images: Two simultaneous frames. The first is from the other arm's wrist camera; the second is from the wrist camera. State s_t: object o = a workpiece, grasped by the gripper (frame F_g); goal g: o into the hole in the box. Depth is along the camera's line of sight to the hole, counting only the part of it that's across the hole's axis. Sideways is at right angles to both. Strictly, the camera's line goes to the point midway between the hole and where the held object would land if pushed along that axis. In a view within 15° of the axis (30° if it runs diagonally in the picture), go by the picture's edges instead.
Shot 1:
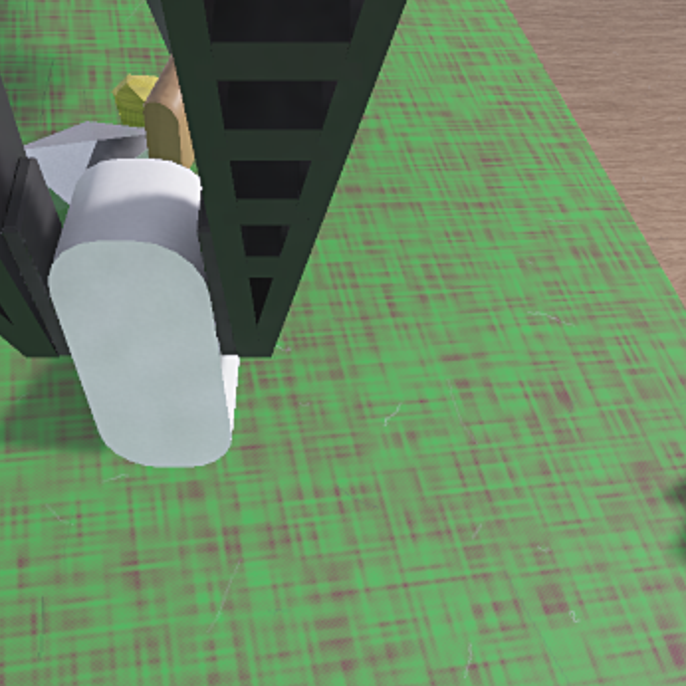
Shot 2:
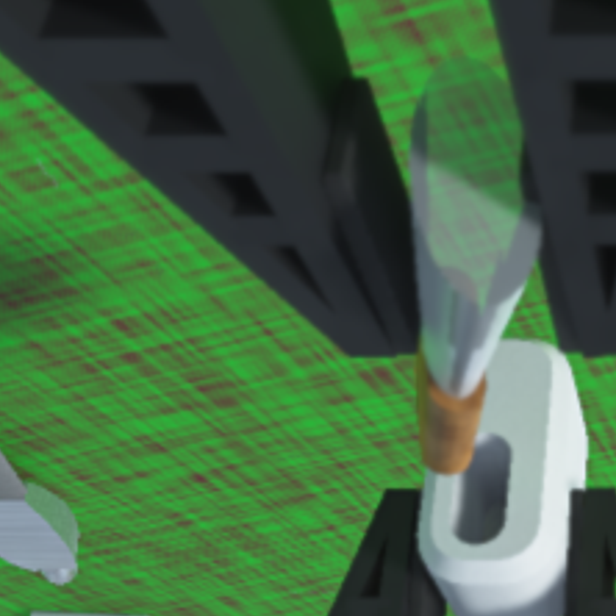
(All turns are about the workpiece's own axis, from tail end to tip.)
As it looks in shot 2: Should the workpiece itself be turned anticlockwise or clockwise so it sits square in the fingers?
clockwise
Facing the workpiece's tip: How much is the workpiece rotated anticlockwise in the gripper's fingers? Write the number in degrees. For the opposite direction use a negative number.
-7
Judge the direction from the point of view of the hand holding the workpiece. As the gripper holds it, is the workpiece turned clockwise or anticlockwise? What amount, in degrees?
anticlockwise, 7°
